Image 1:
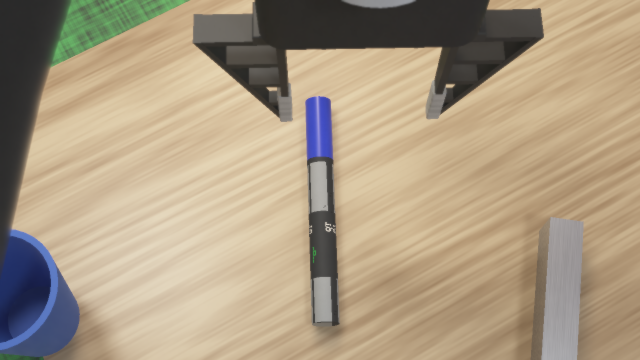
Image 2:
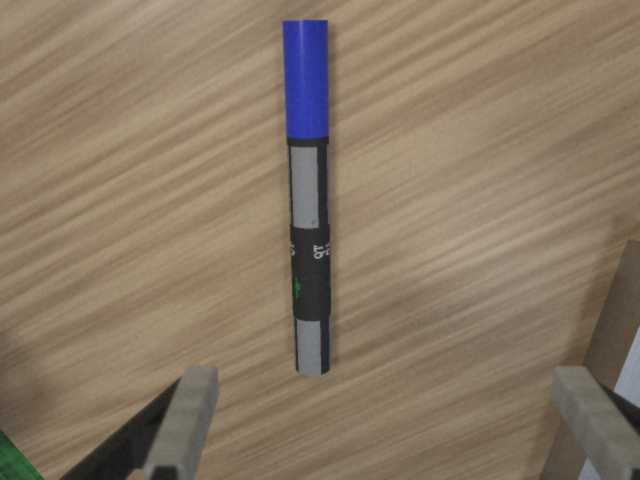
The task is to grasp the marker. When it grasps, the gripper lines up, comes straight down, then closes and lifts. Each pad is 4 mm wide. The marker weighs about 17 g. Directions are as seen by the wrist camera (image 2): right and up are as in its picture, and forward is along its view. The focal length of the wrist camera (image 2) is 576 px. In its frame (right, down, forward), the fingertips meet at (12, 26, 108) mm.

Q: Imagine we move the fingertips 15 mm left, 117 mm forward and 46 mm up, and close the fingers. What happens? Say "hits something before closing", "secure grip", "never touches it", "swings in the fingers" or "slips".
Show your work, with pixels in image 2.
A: Open fingertips: (232, 189) and (391, 189)
Their height above the table: 7 mm
Way in: clear.
The fingers overlap it by 9 mm from their tips.
Width at the pads: 15 mm
Once gripped, the pads press on it head-on.
Weight: about 17 g
Center of mass: (309, 210), 8 mm horizontally from the middle of where it's gripped
The pads can hold that.
Answer: secure grip

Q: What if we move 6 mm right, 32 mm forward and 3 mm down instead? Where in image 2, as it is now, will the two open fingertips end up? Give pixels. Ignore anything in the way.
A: (267, 359) and (523, 359)

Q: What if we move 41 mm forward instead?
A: (246, 342) and (487, 342)
